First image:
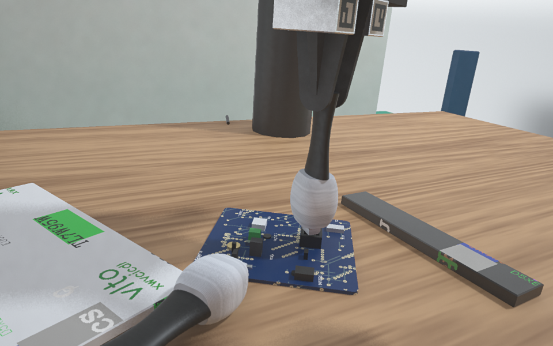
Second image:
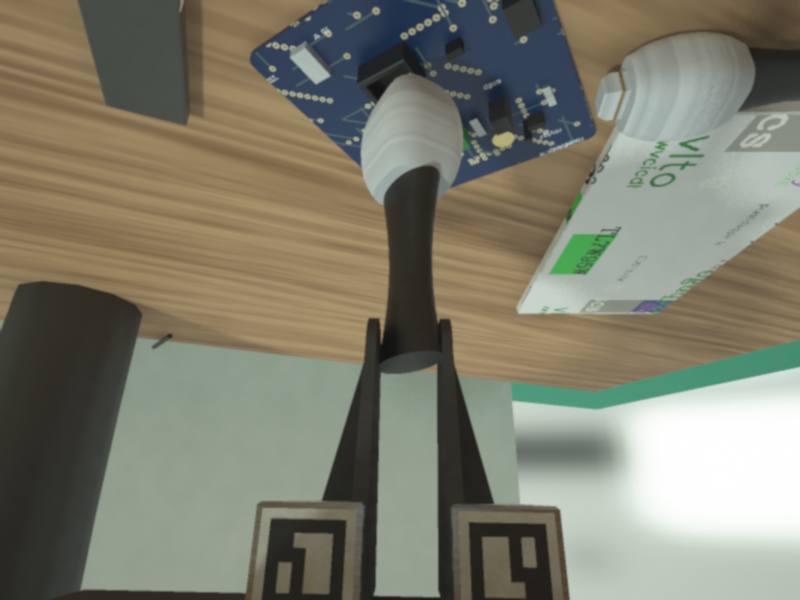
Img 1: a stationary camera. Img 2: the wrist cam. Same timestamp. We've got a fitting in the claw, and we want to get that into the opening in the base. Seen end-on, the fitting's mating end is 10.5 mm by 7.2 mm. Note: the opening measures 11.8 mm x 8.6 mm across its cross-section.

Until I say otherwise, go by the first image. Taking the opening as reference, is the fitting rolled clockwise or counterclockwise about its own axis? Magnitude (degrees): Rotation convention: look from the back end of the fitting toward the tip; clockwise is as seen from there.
counterclockwise, 28°

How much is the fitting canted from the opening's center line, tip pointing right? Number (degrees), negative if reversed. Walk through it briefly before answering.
Tip at [310, 231]
50 mm back along its center line: [319, 146]
If it were straight, that would be at [319, 146]
The difference has a component of 0.0 px right
At about 1.9 px/mm, that's 0.0 / 1.9 = 0.0 mm
Its back end leans asin(0.0 / 50) = 0° that way
So: 0

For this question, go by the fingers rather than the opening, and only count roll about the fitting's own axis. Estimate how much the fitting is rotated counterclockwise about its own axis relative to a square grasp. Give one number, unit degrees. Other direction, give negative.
-30

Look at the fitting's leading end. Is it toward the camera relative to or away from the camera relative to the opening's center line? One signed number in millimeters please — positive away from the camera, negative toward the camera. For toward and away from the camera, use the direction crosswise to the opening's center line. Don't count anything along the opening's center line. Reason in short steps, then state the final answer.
The first image: tip at [310, 231], opening at [311, 229]
The second image: tip at [411, 87], opening at [391, 88]
Let g be the gap along the axis, d the offset away from the first image's camera, and s the offset to the right in the first image
s ≈ -0.8 mm
In the first image it looks -0.9 mm out along the axis: 0.89 g + 0.45 d = -0.9
In the second image it looks 5.5 mm across the axis (right is positive): -0.83 d - 0.56 s = 5.5
Solving: g = 2.1 mm, d = -6.1 mm
So: -6.1
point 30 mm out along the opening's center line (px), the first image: [317, 182]
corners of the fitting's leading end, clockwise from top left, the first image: [302, 228], [311, 227], [317, 234], [308, 235]
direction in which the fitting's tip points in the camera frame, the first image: [-0.07, 0.94, 0.34]
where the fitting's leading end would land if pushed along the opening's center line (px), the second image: [411, 81]
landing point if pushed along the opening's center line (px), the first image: [309, 234]

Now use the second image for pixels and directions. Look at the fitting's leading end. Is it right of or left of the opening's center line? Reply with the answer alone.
right

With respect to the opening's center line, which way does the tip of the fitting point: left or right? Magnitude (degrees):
0°
